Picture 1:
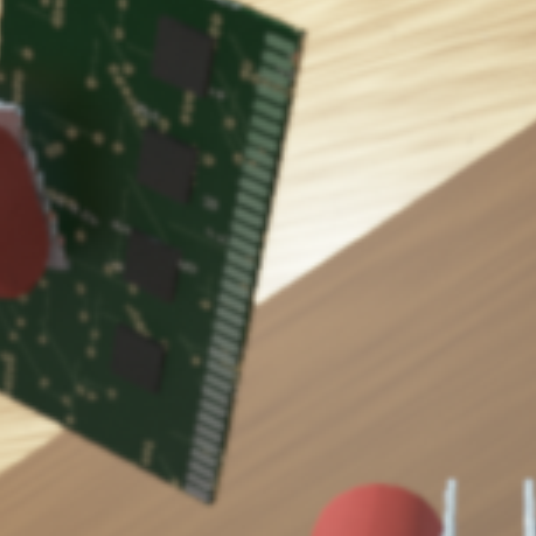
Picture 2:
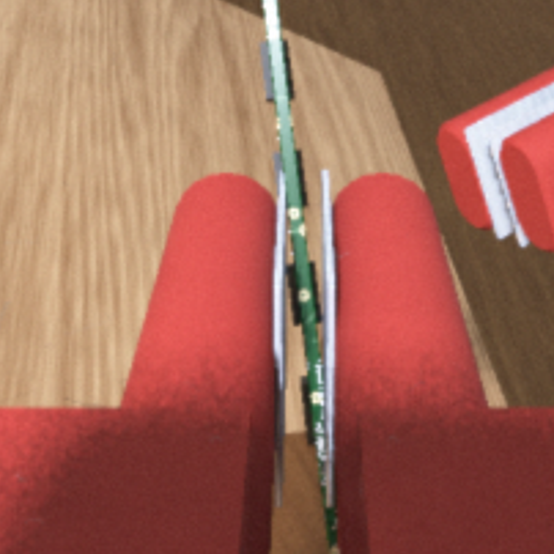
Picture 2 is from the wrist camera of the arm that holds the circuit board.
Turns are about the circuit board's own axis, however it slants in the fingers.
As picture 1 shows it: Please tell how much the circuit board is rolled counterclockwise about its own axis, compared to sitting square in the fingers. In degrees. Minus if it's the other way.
-7
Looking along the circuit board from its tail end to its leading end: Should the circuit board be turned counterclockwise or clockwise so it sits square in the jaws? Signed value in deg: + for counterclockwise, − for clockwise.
-7
